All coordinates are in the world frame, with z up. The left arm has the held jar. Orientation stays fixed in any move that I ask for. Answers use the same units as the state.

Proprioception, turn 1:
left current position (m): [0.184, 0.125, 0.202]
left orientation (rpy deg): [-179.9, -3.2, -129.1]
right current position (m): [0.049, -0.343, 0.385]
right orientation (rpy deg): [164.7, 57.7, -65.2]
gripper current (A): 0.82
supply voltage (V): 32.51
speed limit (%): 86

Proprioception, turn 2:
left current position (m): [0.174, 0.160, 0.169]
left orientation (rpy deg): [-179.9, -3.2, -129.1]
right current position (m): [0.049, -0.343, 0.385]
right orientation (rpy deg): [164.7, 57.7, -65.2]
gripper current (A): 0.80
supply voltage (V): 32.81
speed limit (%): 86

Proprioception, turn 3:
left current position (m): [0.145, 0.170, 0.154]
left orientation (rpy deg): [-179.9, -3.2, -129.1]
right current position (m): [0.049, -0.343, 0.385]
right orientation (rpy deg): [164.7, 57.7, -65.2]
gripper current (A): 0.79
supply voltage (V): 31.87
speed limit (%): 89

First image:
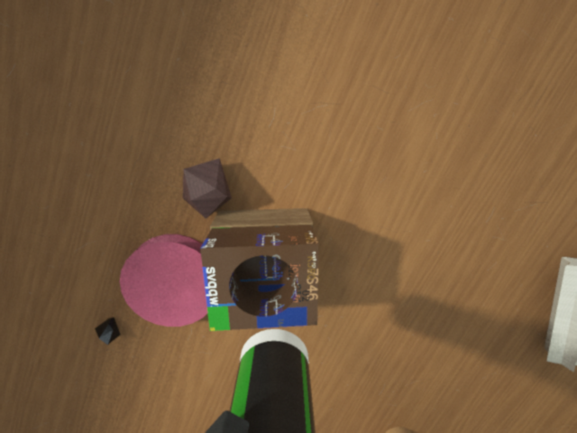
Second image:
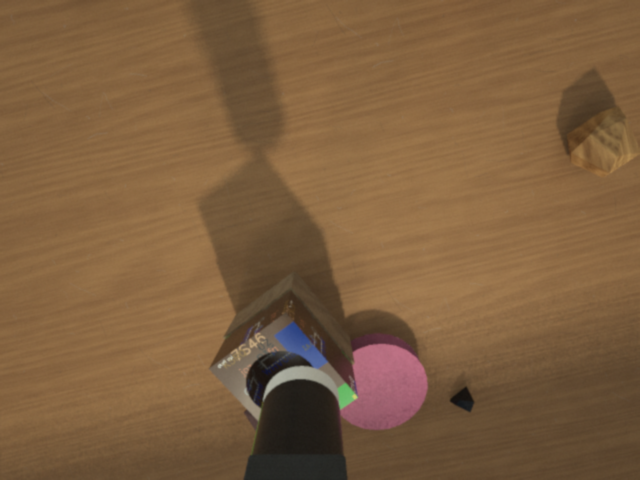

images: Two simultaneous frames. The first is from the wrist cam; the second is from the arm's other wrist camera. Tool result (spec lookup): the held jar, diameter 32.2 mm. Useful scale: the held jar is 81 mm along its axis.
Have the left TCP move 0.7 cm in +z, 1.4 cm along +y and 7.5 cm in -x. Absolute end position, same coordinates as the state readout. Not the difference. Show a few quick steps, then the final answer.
Now at [0.145, 0.170, 0.154]
Move by [-0.075, 0.014, 0.007]
x: 0.145 - 0.075 = 0.070
y: 0.170 + 0.014 = 0.184
z: 0.154 + 0.007 = 0.161
Answer: [0.070, 0.184, 0.161]

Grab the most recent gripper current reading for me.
0.79 A
